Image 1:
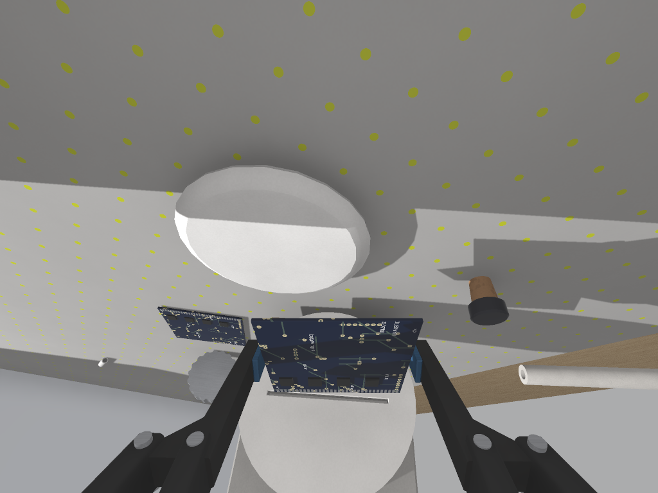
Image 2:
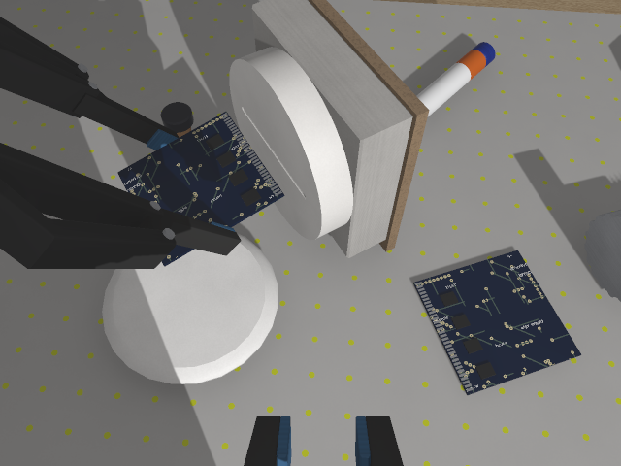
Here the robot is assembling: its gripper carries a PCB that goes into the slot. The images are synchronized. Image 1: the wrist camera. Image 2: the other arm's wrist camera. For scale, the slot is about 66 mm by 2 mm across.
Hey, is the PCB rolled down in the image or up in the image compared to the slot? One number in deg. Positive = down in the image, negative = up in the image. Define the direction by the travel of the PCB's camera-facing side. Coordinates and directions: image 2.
-4

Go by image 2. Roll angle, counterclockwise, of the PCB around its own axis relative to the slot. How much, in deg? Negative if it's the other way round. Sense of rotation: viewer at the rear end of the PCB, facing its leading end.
4

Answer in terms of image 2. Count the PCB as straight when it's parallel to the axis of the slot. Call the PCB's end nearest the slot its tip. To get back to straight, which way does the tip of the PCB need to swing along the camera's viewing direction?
Away from the camera

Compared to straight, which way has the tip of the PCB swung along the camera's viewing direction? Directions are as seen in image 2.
Toward the camera

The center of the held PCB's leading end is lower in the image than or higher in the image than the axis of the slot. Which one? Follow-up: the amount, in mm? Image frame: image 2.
higher, 3.4 mm

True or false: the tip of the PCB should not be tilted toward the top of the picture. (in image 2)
True

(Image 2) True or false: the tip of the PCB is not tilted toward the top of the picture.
False

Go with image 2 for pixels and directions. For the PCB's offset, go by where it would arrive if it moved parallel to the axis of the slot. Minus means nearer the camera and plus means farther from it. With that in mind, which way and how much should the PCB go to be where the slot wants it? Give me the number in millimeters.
-4.6 mm

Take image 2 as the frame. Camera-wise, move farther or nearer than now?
Nearer
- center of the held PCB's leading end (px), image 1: (336, 391)
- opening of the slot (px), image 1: (326, 396)
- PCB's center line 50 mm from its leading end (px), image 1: (336, 340)
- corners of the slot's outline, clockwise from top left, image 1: (269, 390), (386, 398), (386, 403), (268, 394)
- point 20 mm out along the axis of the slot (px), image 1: (325, 388)
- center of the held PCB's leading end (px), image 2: (254, 151)
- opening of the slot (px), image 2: (272, 150)
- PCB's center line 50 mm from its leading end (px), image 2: (166, 201)
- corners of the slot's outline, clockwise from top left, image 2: (243, 108), (304, 194), (304, 197), (243, 110)
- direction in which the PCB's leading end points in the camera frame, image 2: [0.85, -0.51, 0.11]
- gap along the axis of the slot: 7.5 mm
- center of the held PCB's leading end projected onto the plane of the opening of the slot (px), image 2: (267, 145)
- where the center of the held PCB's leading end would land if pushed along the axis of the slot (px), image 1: (337, 394)
